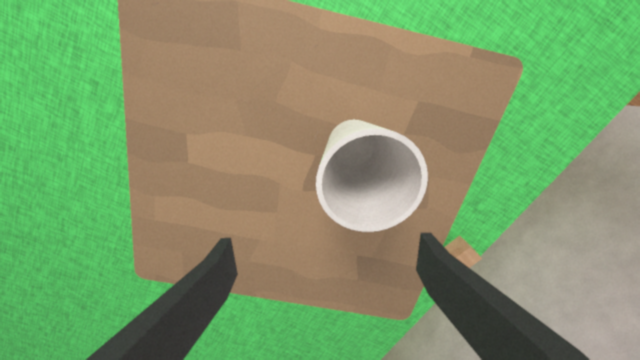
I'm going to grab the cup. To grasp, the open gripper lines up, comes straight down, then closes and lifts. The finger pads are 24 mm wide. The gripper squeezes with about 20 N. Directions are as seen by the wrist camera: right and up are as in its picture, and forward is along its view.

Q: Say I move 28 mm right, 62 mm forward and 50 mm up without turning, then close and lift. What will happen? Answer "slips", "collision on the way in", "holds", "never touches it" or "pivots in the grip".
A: holds
